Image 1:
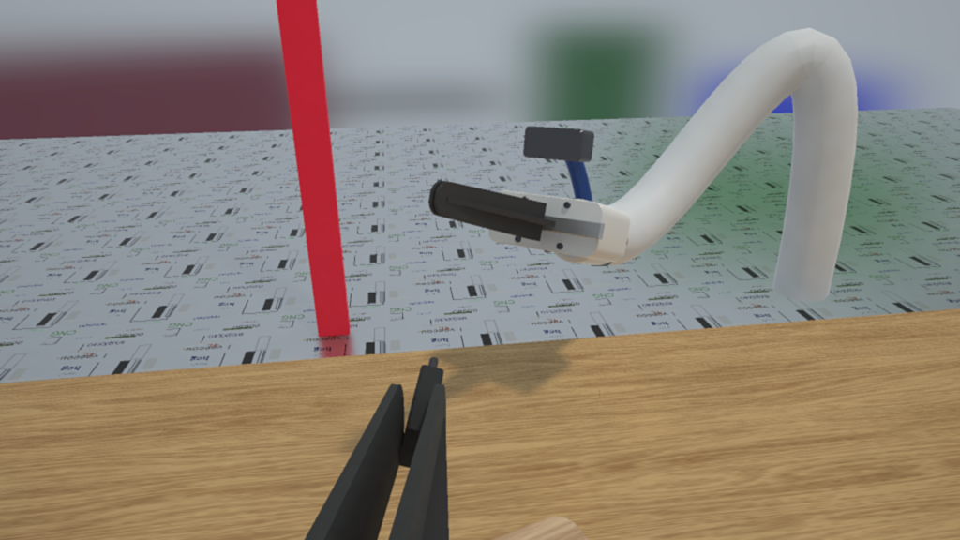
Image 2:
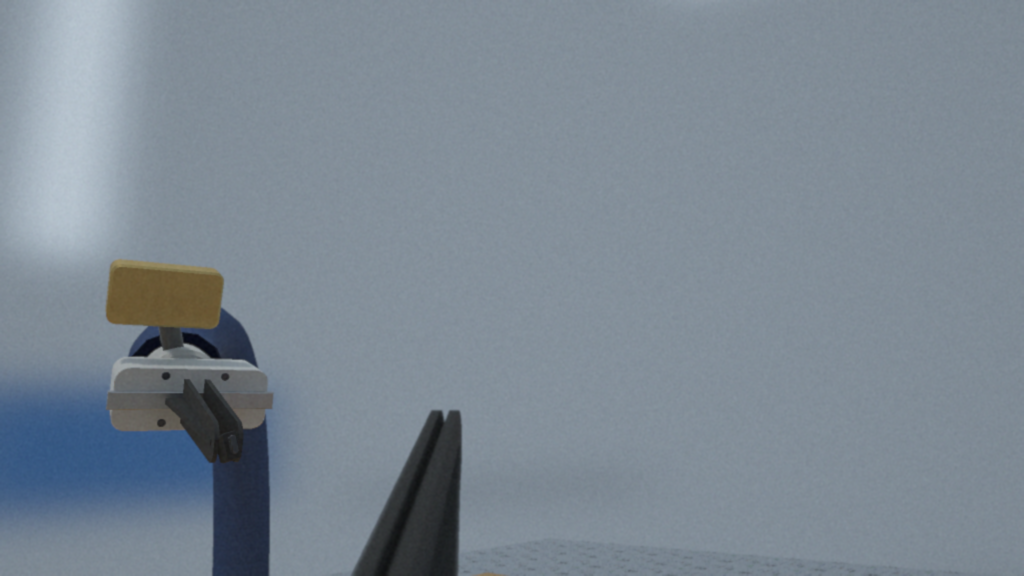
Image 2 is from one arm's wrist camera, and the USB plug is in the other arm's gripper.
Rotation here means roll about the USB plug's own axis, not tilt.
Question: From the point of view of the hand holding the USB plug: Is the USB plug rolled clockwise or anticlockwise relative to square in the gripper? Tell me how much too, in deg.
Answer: 14.7° clockwise

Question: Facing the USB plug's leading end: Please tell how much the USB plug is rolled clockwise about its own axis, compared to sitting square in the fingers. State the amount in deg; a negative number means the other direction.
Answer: -14.7
